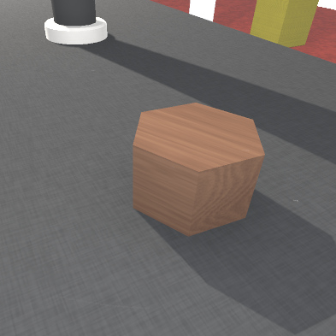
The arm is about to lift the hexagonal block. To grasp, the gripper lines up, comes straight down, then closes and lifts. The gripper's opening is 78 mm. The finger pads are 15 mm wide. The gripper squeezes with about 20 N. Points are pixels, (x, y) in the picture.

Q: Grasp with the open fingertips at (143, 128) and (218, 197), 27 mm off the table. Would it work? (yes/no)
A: yes
